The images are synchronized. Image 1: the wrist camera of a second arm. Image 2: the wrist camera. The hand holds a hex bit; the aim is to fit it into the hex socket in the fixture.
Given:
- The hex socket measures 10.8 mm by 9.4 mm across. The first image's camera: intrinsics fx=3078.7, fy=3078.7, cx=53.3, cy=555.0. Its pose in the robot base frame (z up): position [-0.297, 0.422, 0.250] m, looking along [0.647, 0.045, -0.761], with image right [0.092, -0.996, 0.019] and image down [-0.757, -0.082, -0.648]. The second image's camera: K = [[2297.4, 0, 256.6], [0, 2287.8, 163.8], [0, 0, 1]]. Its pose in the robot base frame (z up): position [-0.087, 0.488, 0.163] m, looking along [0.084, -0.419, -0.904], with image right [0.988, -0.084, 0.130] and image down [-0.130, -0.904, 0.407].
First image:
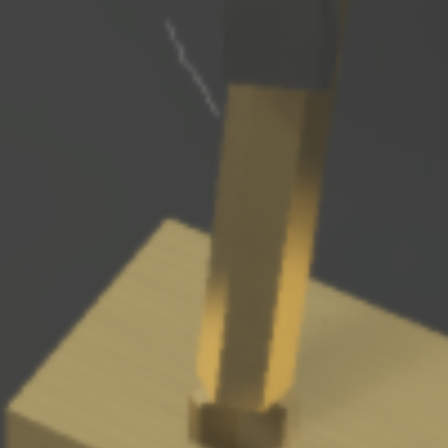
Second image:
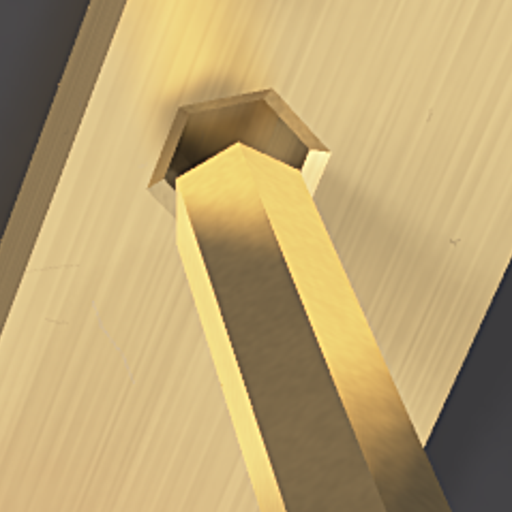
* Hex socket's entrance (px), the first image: (243, 418)
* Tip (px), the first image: (243, 383)
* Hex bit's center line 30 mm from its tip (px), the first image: (272, 160)
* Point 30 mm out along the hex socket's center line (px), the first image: (264, 208)
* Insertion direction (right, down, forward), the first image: [-0.02, 0.65, 0.76]
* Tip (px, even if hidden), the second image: (236, 203)
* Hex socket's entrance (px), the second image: (238, 171)
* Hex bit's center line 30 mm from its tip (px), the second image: (321, 429)
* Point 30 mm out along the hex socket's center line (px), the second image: (300, 373)
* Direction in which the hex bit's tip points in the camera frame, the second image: [-0.17, -0.42, 0.89]
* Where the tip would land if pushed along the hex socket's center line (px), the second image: (226, 167)
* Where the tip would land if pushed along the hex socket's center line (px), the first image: (239, 423)

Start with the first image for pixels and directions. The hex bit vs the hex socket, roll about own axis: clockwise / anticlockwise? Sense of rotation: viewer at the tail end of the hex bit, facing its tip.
Anticlockwise

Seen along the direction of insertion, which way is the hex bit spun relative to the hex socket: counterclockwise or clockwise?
It's spun counterclockwise.

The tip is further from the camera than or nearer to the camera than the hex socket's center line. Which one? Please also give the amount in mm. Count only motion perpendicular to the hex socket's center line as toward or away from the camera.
Nearer, 1 mm

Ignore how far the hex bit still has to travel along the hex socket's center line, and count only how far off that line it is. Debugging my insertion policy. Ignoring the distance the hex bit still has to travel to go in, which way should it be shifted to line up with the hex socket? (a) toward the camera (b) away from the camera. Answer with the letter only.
b

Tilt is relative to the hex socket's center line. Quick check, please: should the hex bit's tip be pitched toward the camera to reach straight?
No

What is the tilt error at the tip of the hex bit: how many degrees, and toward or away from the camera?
2° toward the camera

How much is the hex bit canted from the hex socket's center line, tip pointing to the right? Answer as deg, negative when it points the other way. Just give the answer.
-1

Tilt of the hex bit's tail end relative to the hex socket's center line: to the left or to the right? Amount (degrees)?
Right, 1°
